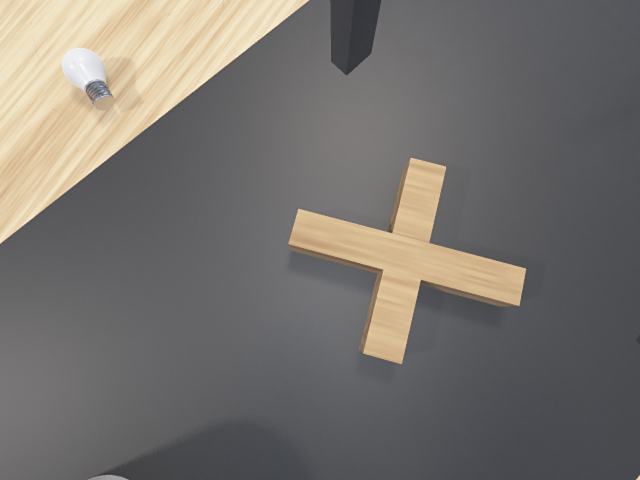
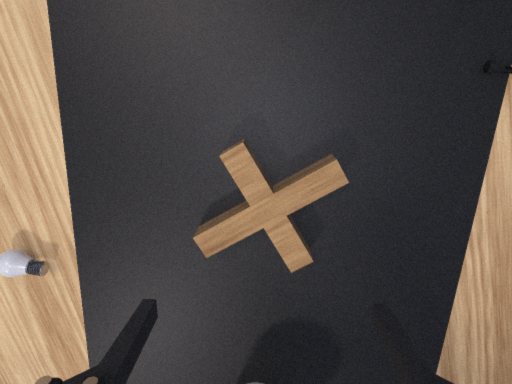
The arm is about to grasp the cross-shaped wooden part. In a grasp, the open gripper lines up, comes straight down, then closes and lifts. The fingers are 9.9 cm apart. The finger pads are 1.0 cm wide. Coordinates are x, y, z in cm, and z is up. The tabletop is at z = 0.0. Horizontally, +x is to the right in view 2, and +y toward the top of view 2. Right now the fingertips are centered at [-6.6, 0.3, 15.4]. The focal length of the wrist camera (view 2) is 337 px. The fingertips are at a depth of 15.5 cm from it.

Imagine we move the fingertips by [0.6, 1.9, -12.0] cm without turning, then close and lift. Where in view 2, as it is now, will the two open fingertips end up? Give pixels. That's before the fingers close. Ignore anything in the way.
[209, 194] and [335, 196]

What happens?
The fingers miss it, and close on air.

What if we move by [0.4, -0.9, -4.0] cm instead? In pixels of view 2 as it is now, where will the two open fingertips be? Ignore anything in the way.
[186, 279] and [357, 282]

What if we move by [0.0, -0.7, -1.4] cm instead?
[166, 303] and [361, 307]
